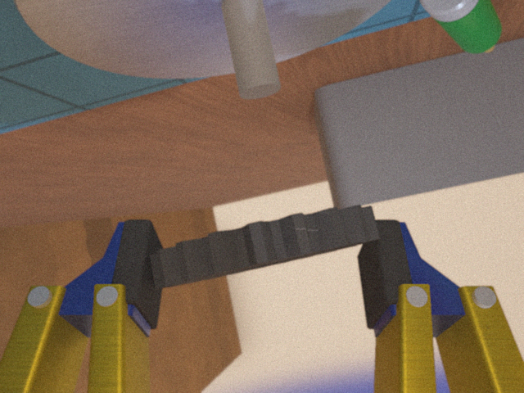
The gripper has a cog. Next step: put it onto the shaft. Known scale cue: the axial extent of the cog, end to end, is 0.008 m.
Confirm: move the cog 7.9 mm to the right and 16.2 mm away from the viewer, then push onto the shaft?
Not yet. Tilt the cog's tail end 7° away from the viewer, pivoting on its leading end. Then make that move, and push it straight on.

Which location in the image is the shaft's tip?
(260, 91)

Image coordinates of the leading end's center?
(262, 234)

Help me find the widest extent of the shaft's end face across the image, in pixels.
42 px

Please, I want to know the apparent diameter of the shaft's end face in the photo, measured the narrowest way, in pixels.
13 px

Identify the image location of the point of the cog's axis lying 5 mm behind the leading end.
(266, 252)

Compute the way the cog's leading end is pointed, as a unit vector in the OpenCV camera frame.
[-0.21, -0.96, 0.18]

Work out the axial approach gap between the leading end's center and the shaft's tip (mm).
43.4 mm

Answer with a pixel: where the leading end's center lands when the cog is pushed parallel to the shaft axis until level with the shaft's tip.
(230, 80)

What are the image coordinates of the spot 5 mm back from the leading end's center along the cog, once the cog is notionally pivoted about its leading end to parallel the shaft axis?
(265, 252)

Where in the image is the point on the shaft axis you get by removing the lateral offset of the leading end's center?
(288, 227)
